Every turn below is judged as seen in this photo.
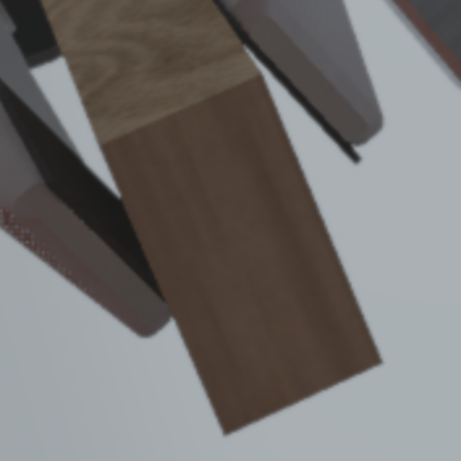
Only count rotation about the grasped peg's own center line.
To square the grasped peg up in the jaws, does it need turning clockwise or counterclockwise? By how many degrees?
counterclockwise, 19°
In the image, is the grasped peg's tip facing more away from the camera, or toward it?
toward
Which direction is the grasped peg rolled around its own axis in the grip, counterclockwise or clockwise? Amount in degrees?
clockwise, 19°
